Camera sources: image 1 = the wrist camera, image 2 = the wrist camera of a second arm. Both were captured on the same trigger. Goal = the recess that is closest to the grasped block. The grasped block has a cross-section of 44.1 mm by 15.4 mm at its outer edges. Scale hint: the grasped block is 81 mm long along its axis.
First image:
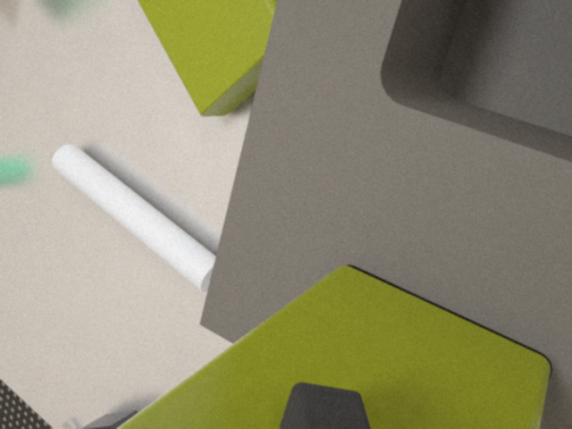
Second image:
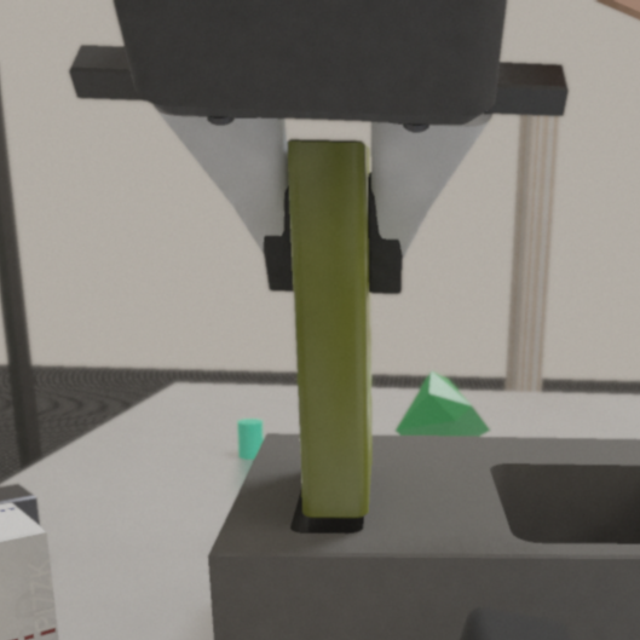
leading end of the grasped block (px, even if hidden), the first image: (426, 339)
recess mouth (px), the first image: (427, 341)
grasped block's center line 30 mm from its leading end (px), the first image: (375, 416)
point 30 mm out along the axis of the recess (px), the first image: (378, 412)
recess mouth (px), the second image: (332, 496)
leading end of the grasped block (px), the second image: (340, 483)
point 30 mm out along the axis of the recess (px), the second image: (331, 383)
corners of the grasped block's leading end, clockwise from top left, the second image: (319, 455), (370, 455), (366, 517), (304, 517)
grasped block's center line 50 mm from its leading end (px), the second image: (335, 286)
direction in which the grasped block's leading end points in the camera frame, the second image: [-0.02, 0.93, 0.35]
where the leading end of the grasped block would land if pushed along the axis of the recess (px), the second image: (340, 496)
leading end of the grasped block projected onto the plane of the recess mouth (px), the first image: (430, 333)
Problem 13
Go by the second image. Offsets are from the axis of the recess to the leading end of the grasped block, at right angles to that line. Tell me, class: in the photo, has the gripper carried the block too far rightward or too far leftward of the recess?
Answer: It has carried it too far rightward.
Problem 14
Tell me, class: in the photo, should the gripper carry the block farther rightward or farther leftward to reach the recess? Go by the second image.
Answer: It should carry it farther leftward.
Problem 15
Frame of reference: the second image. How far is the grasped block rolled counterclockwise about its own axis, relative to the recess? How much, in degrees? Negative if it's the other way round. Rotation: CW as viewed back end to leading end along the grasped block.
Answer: 0
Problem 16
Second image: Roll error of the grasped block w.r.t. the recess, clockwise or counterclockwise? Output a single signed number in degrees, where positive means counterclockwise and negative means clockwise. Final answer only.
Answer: 0
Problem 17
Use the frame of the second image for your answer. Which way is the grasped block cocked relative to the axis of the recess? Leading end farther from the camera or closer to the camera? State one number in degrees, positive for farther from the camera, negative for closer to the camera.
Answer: 0
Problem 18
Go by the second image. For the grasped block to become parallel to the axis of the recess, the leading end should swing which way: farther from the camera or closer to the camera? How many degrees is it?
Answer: 0°
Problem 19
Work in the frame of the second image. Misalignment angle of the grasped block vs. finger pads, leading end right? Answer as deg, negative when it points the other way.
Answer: 1
